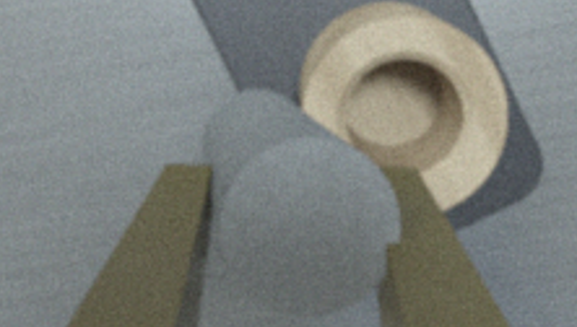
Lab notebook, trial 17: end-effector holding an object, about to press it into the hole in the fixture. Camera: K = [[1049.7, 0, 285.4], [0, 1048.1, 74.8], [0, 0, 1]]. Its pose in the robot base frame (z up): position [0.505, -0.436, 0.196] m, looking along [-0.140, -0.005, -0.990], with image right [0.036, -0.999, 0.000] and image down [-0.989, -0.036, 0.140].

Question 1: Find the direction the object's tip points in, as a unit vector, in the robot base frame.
[-0.09, 0.10, -0.99]
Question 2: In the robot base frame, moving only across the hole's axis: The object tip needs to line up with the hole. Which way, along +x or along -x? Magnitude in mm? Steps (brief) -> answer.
Move right ≈ 24.2 mm, along [0.04, -1.00, 0.00]
Move toward the bottom of the picture ≈ -2.3 mm, along [-1.00, -0.04, 0.00]
x: 24.2 × 0.04 + -2.3 × -1.0 = 3.3 mm
Answer: +x, 3.3 mm
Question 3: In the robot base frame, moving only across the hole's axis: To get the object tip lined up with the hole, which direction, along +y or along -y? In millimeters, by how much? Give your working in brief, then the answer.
Move right ≈ 24.2 mm, along [0.04, -1.00, 0.00]
Move toward the bottom of the picture ≈ -2.3 mm, along [-1.00, -0.04, 0.00]
y: 24.2 × -1.0 + -2.3 × -0.04 = -24.1 mm
Answer: -y, 24.1 mm
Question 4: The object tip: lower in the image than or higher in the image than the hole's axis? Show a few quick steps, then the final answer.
Tip at (256, 142), hole at (405, 118)
Gap along the axis ≈ 8.2 mm
Pushed straight in, it lands at (257, 132)
Its miss has a component of 13.8 px toward the bottom of the picture
Scale that way ≈ 5.99 px/mm
Offset = 13.8 / 5.99 = 2.3 mm
Answer: lower
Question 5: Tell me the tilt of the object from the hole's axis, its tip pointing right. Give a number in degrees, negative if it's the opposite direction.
-6
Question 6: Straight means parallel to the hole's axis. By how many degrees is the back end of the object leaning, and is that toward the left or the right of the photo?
6°, toward the right.
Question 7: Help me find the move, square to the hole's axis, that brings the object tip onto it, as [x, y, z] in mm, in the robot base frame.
[3.2, -24.1, 0.0]
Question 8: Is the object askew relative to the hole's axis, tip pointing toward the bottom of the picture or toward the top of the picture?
down
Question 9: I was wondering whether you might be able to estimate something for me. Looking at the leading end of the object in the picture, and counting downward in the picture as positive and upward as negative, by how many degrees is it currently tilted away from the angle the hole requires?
+5°
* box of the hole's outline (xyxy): [345, 59, 464, 176]
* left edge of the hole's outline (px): (345, 118)
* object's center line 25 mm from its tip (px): (270, 164)
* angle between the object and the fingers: 17°
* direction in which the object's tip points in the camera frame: [-0.10, -0.05, 0.99]
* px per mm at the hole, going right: 6.1
